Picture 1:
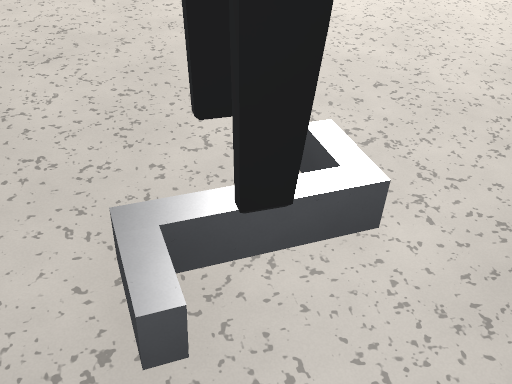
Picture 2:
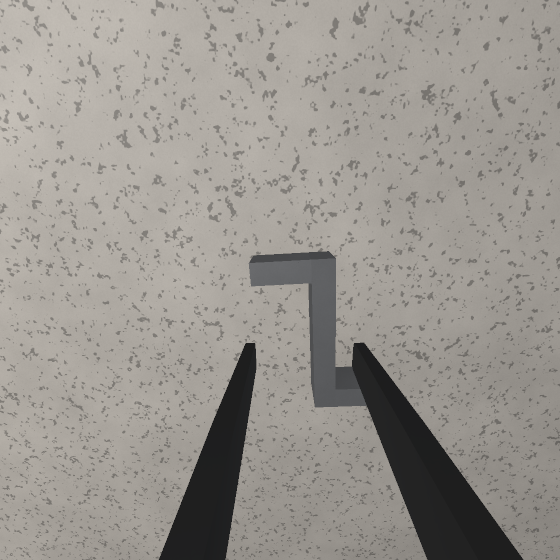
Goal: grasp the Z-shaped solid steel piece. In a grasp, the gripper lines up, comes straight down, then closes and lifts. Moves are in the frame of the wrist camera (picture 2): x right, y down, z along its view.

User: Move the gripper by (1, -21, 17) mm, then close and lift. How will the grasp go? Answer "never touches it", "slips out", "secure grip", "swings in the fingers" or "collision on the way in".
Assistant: secure grip

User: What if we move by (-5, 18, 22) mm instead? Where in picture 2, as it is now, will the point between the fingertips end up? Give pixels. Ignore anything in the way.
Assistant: (294, 371)

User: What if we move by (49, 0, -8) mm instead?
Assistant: (389, 358)

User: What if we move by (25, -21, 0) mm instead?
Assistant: (345, 320)

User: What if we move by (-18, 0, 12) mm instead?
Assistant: (274, 348)
